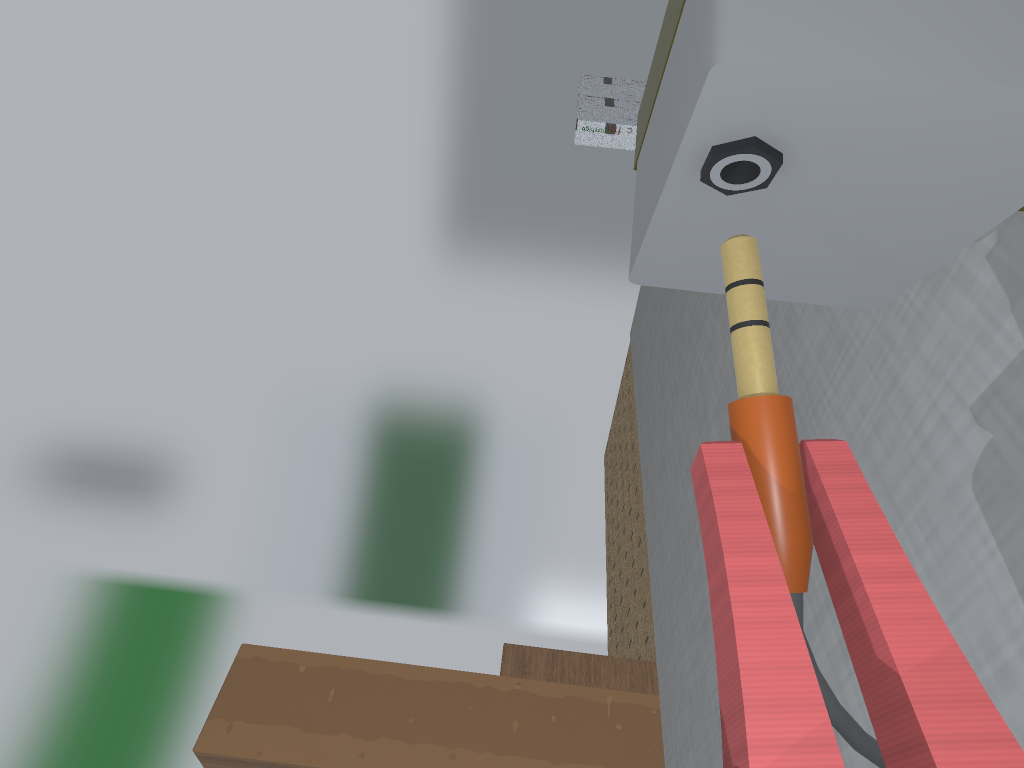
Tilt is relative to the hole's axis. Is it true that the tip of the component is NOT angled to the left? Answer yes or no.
no

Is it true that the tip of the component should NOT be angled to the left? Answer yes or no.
yes

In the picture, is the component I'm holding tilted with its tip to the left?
Yes

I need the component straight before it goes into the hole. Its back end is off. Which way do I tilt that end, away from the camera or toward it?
Toward the camera.
